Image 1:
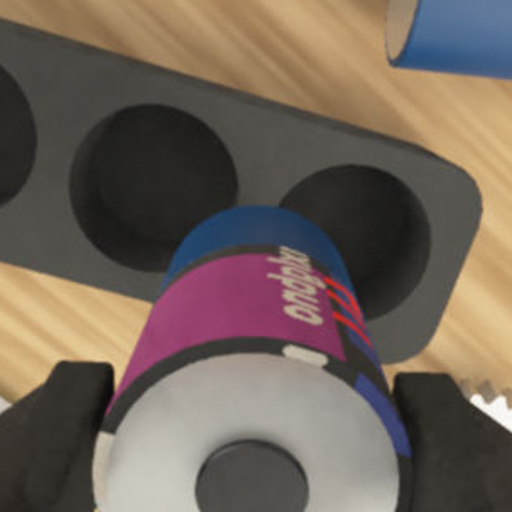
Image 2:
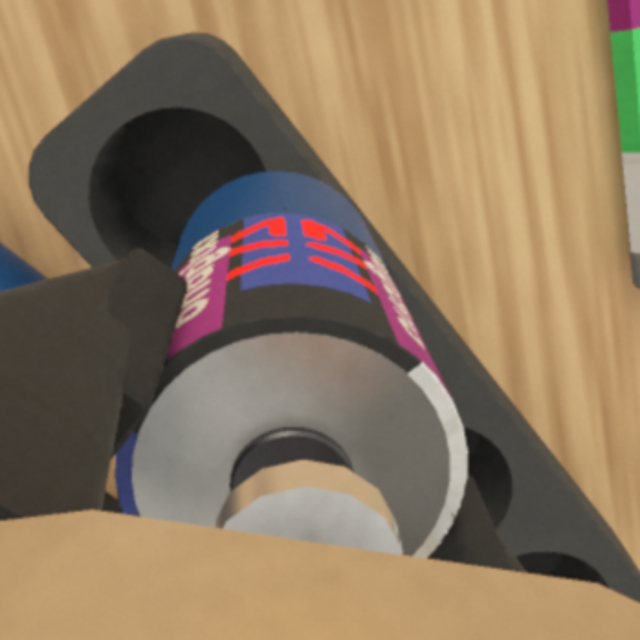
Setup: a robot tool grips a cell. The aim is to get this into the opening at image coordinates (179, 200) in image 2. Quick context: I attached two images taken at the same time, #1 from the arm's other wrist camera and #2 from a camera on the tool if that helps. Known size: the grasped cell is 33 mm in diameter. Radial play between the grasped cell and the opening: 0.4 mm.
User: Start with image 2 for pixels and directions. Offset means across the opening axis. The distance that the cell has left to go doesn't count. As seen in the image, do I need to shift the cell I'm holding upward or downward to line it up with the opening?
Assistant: upward

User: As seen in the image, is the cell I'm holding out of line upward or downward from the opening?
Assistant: downward

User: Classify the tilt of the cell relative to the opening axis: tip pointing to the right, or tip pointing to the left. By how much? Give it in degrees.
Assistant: Left, 1.2°

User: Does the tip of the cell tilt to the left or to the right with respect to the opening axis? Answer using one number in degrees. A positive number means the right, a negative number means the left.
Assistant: -1.2

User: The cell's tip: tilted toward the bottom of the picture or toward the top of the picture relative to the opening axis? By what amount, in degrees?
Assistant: Up, 0.9°

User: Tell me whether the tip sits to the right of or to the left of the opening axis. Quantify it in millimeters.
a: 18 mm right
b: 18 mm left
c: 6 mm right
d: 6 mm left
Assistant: a

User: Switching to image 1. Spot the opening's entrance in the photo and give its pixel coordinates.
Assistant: (348, 247)

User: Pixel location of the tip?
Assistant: (256, 293)

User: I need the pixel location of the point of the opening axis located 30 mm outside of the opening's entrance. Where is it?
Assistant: (373, 295)

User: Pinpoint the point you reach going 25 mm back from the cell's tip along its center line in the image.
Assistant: (255, 347)

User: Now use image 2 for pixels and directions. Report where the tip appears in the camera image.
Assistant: (275, 268)

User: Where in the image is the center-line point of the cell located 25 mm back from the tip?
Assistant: (280, 327)

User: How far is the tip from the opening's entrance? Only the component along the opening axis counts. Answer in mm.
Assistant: 18 mm

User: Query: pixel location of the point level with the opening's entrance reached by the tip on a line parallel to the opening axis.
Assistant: (275, 239)

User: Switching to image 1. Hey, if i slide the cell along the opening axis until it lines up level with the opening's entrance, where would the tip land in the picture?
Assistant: (255, 266)

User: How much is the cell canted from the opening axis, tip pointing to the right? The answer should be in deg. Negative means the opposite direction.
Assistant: 1.5

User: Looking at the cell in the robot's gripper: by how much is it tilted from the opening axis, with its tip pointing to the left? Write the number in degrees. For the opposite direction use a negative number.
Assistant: -1.5
